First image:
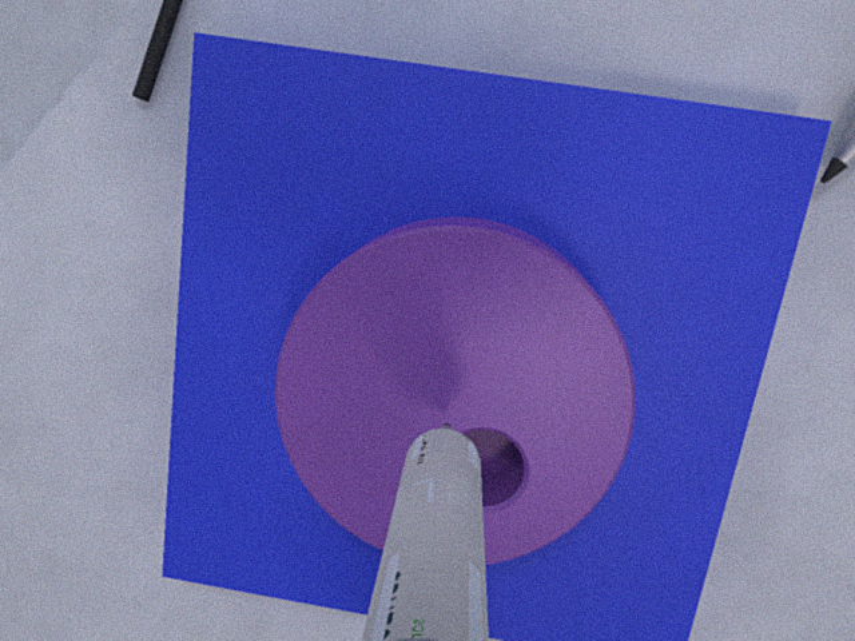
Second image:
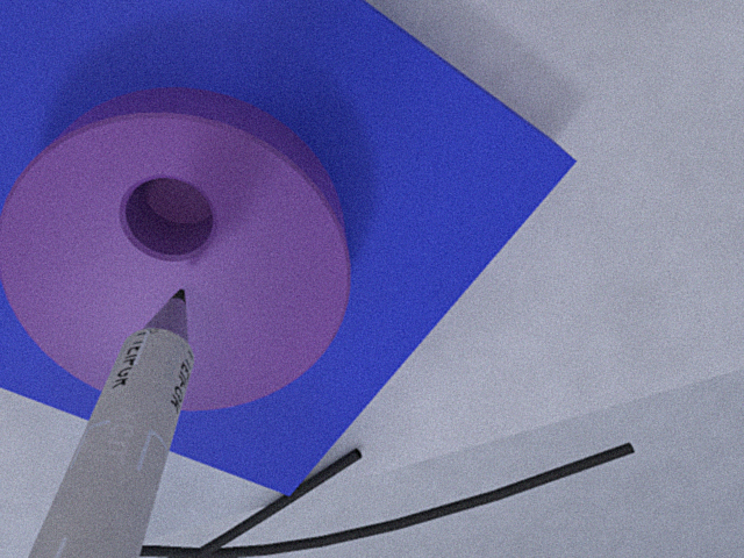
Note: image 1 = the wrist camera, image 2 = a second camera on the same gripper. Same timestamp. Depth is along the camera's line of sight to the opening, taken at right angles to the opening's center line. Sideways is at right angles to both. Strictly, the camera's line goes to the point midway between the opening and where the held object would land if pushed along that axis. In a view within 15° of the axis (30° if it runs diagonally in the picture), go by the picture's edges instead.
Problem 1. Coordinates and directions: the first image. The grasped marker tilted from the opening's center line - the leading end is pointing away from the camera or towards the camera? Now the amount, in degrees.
3.6° away

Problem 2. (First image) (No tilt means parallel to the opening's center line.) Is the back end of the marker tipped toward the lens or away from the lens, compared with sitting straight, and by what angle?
Toward the lens, 3.6°

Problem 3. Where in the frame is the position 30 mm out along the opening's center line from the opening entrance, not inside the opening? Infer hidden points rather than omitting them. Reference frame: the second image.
[147, 270]

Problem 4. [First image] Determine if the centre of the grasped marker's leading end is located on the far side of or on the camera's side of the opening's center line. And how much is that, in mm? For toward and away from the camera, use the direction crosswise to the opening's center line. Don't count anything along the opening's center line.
16.5 mm to the camera's side

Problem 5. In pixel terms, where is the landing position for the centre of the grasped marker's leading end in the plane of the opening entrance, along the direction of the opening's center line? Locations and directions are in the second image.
[185, 278]

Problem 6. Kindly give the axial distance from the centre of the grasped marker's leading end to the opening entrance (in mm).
7.7

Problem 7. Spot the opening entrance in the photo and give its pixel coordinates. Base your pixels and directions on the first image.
[482, 470]

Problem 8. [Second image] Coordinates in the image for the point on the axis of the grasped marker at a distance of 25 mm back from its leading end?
[162, 343]

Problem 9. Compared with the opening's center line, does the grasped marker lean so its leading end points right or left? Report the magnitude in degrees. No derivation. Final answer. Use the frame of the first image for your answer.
1.2° left

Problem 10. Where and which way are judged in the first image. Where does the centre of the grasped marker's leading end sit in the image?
[446, 426]

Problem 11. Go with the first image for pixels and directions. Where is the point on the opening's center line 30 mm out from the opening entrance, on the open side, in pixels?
[482, 520]

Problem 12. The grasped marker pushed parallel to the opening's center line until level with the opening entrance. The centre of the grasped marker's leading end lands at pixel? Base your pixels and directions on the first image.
[448, 416]

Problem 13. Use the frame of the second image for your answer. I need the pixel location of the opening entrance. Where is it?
[168, 220]

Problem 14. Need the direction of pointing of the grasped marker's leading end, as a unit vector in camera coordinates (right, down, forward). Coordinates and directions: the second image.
[-0.04, -0.55, 0.83]

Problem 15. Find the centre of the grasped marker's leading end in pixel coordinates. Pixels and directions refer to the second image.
[181, 291]

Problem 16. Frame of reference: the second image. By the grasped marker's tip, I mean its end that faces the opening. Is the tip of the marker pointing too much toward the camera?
Yes

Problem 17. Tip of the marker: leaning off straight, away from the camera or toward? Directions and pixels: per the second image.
Toward
